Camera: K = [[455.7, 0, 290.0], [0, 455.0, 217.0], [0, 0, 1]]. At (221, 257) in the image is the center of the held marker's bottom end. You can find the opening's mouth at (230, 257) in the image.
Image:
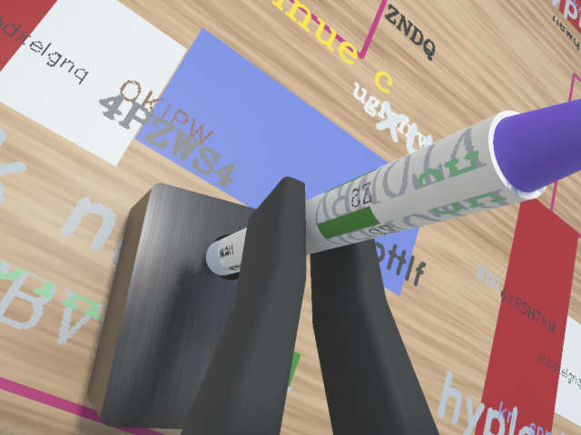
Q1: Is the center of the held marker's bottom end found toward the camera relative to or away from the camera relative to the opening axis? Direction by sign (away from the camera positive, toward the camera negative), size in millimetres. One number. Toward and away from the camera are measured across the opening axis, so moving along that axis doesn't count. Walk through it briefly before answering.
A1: Leading end at (221, 257), opening at (230, 257)
Gap along the axis ≈ 0.3 mm
Pushed straight in, it lands at (221, 258)
Its miss has a component of 9.1 px toward the camera
Scale that way ≈ 2.59 px/mm
Offset = 9.1 / 2.59 = 3.5 mm
=> -3.5
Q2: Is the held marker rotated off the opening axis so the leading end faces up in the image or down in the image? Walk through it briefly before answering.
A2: Leading end at (221, 257)
50 mm back along its center line: (285, 235)
If it were straight, that would be at (288, 240)
The difference has a component of 5.3 px up in the image
At about 3.75 px/mm, that's 5.3 / 3.75 = 1.4 mm
Its back end leans asin(1.4 / 50) = 2° that way, so its leading end points down in the image
=> down
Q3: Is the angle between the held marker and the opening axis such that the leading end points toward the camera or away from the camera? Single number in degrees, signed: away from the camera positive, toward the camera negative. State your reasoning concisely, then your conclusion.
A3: If it were straight, the held marker would be seen about 21° from end-on
It's seen about 21° from end-on
Its back end leans 21 - 21 = 0°
=> 0
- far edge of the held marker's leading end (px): (235, 254)
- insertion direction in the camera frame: [-0.49, 0.17, 0.86]
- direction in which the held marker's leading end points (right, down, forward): [-0.47, 0.20, 0.86]
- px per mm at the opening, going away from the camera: 2.6
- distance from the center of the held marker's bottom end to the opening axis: 3.5 mm
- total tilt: 2°
